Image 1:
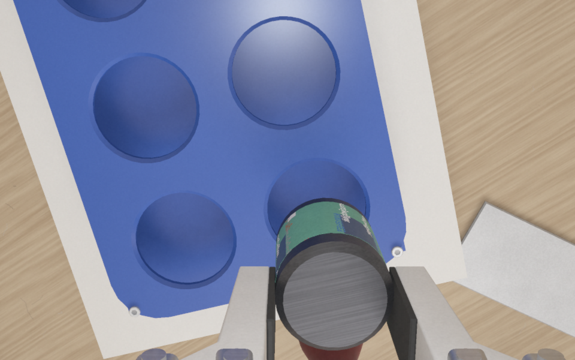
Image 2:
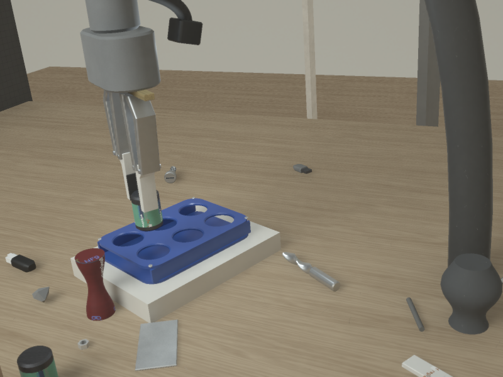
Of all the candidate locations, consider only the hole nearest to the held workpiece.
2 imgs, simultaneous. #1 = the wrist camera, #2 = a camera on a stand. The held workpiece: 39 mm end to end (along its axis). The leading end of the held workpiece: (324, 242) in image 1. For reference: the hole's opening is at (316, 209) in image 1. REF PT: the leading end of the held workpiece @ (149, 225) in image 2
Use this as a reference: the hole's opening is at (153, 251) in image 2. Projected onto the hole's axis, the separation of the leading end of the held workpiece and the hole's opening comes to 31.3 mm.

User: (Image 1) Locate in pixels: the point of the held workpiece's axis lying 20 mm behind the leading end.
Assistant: (329, 269)

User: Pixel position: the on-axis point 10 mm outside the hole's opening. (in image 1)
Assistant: (318, 219)

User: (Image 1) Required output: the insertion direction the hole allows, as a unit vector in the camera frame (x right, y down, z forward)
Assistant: [0.00, -0.26, 0.97]

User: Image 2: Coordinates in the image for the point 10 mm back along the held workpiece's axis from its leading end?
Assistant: (148, 217)

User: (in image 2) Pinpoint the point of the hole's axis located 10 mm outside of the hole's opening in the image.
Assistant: (152, 243)

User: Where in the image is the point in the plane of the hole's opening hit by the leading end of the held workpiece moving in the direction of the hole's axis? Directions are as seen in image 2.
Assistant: (153, 251)

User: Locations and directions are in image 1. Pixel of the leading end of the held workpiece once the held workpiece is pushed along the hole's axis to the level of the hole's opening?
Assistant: (318, 210)

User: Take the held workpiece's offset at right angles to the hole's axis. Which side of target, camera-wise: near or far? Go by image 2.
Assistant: Near.

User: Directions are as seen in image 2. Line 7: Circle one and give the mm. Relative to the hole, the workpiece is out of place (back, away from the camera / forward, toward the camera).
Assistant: Forward, toward the camera, 0.7 mm

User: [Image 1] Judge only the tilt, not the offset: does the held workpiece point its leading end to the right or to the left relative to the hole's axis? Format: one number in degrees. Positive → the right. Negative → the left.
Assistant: 0
